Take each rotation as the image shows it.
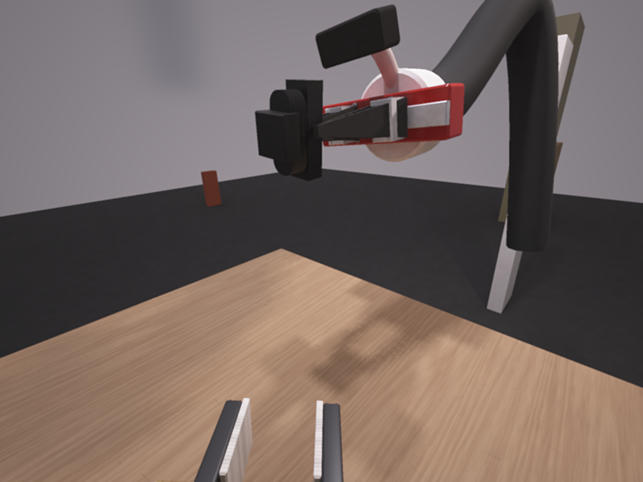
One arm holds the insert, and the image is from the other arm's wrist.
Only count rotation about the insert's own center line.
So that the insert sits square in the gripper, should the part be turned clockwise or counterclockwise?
counterclockwise
